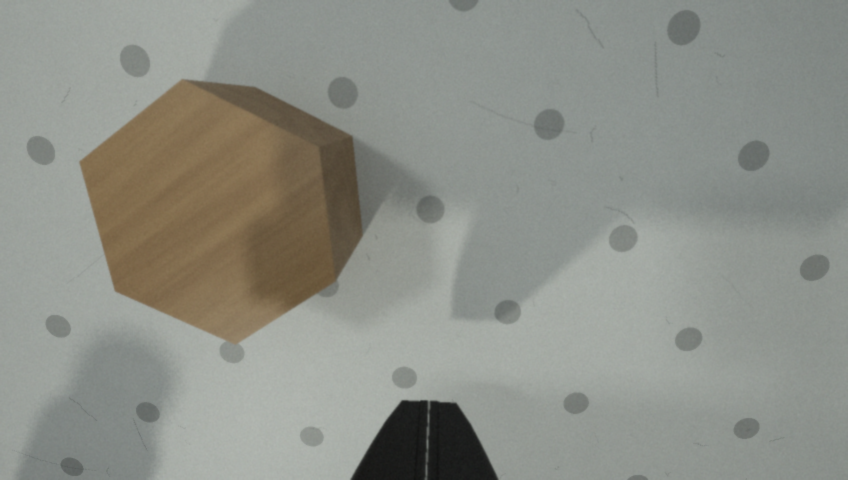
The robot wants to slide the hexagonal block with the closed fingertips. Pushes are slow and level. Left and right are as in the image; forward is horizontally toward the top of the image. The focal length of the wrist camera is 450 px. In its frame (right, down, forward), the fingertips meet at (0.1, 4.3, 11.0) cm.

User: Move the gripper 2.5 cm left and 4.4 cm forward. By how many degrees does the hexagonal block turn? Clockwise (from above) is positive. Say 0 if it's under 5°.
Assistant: -10

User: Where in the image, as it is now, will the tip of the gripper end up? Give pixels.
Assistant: (313, 243)

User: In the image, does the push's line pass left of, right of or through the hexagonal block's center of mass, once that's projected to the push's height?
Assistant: Right of it

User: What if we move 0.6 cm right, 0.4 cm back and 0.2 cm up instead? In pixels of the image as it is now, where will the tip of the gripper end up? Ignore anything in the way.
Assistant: (452, 435)
